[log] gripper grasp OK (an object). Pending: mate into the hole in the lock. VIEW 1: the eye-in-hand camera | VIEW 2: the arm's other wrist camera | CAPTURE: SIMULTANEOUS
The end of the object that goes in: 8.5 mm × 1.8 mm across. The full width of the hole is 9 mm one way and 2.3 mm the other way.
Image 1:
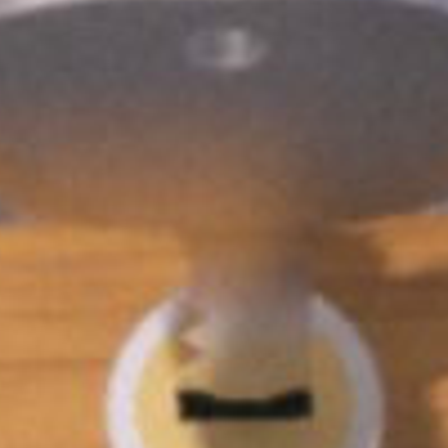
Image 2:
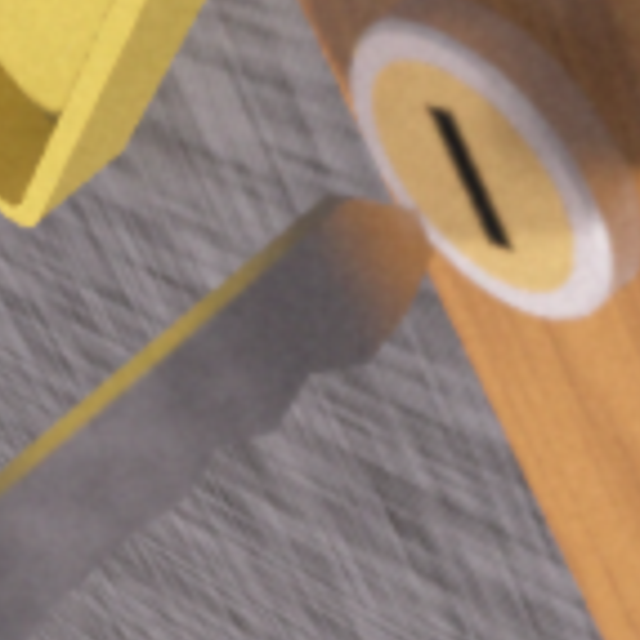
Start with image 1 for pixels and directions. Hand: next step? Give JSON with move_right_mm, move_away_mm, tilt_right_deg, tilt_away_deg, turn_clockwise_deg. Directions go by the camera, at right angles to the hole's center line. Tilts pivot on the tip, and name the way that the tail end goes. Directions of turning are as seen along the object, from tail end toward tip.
{"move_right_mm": 0.0, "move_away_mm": 0.0, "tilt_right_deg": 0, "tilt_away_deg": 0, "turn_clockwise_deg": 0}

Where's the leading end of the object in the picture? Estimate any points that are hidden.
[243, 385]

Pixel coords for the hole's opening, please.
[244, 405]

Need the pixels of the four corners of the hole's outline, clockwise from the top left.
[175, 390], [312, 386], [313, 419], [176, 423]

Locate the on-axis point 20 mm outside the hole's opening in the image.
[237, 298]

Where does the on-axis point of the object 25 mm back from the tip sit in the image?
[234, 241]

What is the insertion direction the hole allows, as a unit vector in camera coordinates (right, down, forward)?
[-0.02, 0.36, 0.93]

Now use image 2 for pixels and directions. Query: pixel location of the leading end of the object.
[415, 226]

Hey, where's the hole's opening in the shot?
[471, 178]

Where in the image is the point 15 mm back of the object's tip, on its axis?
[196, 412]

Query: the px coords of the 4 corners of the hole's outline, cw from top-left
[424, 102], [452, 109], [517, 252], [489, 244]

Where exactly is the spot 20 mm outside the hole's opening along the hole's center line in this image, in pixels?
[181, 426]

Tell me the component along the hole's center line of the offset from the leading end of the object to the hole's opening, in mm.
3.9

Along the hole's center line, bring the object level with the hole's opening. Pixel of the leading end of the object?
[471, 178]

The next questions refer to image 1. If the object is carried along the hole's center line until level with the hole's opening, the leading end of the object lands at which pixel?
[244, 404]
